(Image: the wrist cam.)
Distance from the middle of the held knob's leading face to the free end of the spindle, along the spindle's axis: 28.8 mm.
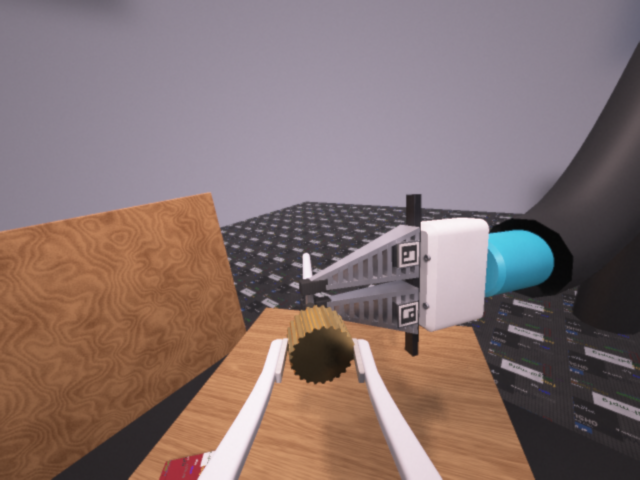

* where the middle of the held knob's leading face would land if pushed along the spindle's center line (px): (312, 303)
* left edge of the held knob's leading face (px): (288, 336)

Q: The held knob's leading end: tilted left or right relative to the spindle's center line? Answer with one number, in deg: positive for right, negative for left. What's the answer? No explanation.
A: -7

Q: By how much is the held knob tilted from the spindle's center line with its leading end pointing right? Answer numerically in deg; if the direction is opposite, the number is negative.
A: -7

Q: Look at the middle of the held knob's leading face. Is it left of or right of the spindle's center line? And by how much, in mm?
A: 2 mm right

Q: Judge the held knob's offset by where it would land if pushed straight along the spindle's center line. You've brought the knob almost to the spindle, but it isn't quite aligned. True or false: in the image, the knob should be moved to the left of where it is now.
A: True

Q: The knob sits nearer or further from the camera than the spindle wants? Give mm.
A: Nearer, 2 mm.

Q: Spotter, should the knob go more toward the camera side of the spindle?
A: No
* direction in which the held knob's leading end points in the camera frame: [-0.20, -0.23, 0.95]
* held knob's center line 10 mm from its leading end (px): (320, 346)

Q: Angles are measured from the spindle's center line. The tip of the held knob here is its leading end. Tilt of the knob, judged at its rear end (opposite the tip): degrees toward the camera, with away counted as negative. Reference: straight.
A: -5°
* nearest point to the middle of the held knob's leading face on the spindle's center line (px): (312, 335)
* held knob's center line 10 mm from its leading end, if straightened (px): (317, 345)
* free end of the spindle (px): (310, 306)
